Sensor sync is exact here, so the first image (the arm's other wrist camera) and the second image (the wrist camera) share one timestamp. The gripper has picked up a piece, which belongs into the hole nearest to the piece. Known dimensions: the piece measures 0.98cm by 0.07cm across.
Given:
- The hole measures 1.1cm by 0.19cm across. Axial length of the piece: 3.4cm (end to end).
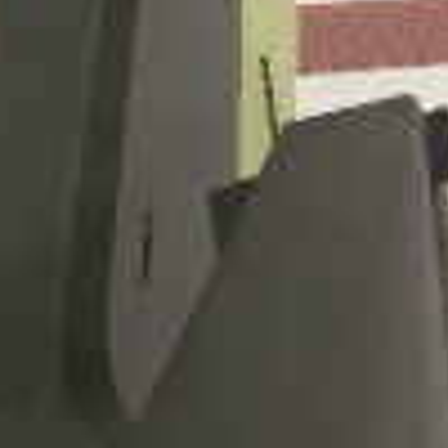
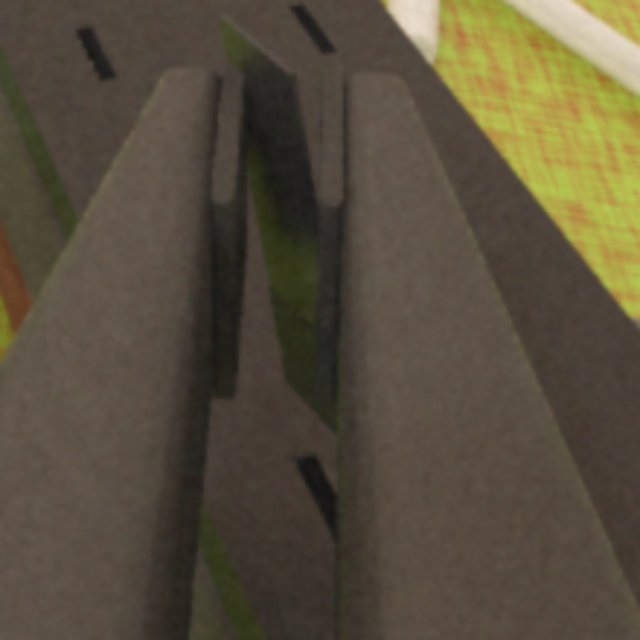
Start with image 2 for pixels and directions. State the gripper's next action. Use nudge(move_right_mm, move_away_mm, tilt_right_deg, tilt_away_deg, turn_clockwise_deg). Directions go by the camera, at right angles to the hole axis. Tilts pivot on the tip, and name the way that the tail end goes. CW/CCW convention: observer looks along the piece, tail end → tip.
nudge(1.6, 0.3, 13, 2, 9)

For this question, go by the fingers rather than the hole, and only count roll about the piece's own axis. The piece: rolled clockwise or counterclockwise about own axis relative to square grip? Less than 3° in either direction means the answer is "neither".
Counterclockwise
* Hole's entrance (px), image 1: [147, 247]
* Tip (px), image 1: [213, 227]
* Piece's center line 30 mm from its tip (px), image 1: [430, 149]
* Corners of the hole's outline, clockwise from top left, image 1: [147, 207], [153, 214], [147, 289], [141, 283]
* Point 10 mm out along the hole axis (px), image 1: [222, 236]
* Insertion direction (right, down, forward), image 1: [-0.98, 0.16, 0.11]
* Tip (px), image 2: [321, 414]
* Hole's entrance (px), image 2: [329, 501]
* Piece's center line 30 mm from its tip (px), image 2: [264, 89]
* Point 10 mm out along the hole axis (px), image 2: [343, 408]
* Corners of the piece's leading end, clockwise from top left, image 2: [285, 381], [293, 378], [358, 448], [350, 452]
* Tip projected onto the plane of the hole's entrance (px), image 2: [309, 500]
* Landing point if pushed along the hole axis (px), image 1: [143, 239]

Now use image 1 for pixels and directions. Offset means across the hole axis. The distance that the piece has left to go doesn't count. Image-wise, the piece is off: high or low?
High
